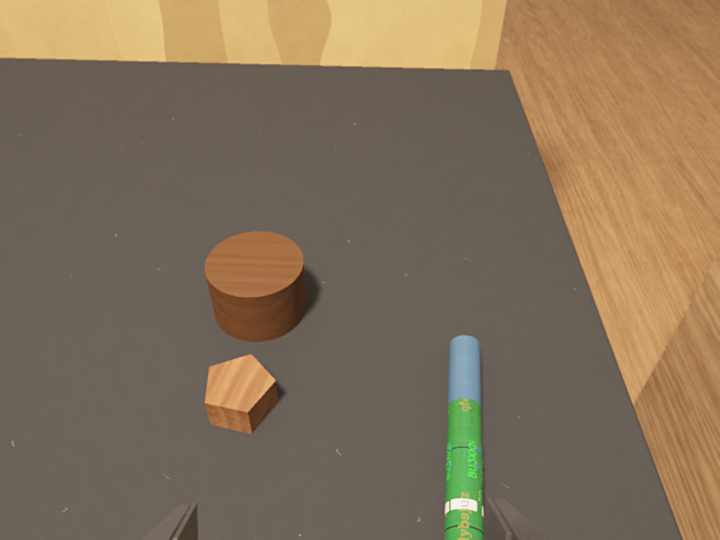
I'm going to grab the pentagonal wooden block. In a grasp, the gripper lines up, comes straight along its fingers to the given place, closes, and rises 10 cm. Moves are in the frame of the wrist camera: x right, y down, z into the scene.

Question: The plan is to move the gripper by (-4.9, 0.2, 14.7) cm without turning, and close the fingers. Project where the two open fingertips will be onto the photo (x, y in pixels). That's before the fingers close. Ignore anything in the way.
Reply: (179, 398) and (322, 396)

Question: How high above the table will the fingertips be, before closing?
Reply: 1.2 cm

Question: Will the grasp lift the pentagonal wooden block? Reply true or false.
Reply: true
